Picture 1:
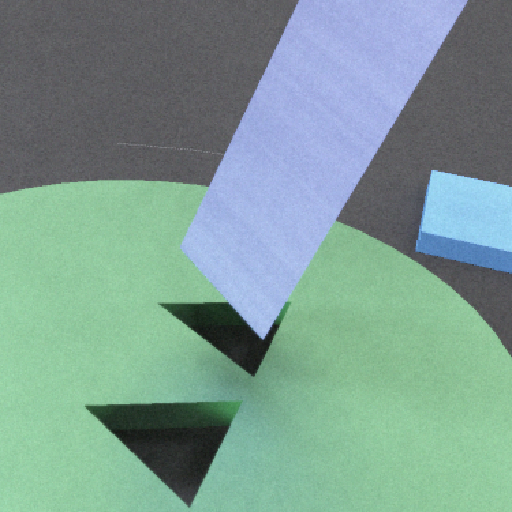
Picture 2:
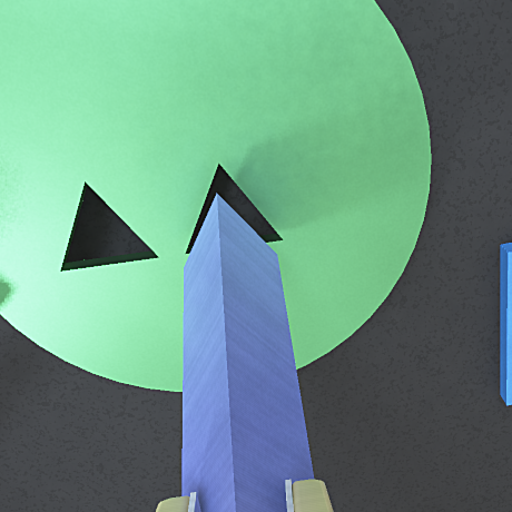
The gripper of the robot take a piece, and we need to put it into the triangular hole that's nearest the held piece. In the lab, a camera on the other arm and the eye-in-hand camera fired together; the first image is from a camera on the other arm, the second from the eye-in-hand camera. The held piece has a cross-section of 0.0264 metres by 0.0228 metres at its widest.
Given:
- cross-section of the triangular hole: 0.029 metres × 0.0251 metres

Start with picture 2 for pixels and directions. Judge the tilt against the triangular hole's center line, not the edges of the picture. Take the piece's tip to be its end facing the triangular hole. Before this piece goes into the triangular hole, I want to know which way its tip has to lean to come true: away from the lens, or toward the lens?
Away from the lens

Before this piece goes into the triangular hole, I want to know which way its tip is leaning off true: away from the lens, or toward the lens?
Toward the lens

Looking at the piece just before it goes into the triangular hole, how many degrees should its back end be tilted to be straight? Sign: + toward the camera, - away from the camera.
+16°

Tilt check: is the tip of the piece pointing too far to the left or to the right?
left

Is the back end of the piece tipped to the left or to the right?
right

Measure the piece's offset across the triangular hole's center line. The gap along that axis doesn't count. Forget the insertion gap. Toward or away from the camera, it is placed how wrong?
Too far away from the camera

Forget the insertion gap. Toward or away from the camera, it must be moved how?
Toward the camera
